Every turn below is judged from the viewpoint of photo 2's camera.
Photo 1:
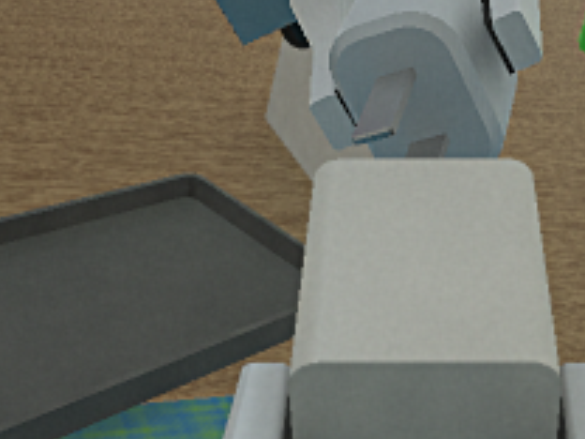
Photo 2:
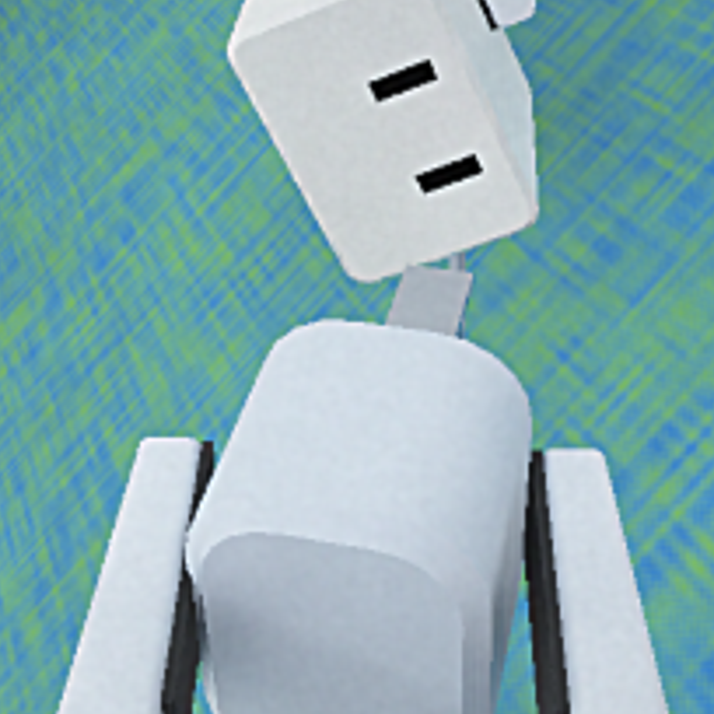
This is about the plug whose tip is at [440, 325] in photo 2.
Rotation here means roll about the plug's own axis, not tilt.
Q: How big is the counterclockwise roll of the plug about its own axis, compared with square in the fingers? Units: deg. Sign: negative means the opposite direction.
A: 3

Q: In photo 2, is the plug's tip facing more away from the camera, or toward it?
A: away

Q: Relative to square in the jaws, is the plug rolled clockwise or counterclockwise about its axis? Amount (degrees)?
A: counterclockwise, 3°
